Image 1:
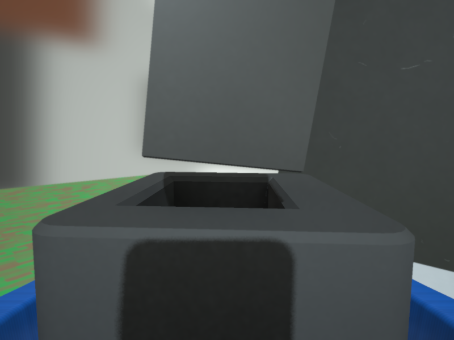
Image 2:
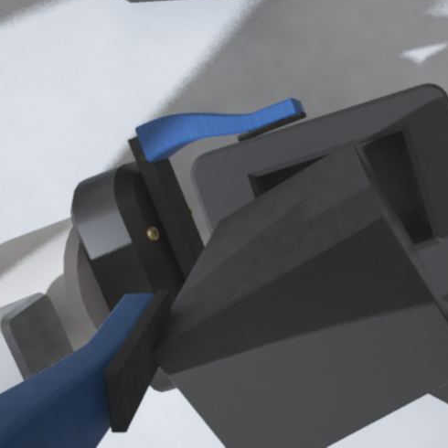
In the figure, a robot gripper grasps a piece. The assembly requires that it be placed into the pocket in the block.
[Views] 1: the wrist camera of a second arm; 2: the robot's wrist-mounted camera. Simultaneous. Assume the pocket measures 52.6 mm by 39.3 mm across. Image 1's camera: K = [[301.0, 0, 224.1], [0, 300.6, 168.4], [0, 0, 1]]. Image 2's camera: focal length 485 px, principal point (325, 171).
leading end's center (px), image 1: (210, 149)
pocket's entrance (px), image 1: (215, 187)
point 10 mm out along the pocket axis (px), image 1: (215, 156)
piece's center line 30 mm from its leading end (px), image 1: (224, 37)
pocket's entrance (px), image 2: (346, 209)
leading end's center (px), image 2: (314, 225)
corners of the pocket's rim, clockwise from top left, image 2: (254, 177), (403, 130), (435, 239), (290, 286)
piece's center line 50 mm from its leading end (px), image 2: (314, 308)
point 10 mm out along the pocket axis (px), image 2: (349, 214)
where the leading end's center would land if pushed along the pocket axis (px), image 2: (312, 218)
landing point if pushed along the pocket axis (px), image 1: (210, 194)
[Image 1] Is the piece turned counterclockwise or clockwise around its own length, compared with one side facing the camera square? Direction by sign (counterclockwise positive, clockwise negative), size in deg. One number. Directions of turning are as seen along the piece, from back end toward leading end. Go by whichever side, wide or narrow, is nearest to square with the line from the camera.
9
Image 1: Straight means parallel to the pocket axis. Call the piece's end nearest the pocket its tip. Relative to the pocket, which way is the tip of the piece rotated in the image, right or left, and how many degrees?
Left, 7 degrees
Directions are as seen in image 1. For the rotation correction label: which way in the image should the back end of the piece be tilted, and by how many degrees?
Left, 7°
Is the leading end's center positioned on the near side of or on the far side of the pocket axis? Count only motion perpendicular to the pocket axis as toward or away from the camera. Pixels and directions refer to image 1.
near side
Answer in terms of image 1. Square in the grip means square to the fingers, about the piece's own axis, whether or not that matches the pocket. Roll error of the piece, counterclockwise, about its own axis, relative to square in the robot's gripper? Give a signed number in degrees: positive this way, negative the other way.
32
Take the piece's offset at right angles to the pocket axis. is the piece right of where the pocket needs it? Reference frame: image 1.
no
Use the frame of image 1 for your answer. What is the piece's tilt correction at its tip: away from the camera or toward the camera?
The tip needs 5° toward the camera.
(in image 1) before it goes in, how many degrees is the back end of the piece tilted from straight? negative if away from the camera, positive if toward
+5°
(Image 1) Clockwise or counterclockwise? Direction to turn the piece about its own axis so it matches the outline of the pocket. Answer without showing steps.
clockwise
